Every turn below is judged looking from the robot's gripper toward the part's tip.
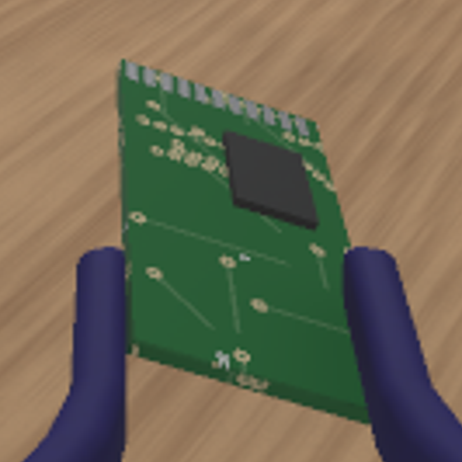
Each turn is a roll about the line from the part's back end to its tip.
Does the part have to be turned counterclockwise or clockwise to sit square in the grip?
counterclockwise

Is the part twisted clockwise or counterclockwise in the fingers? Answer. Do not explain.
clockwise
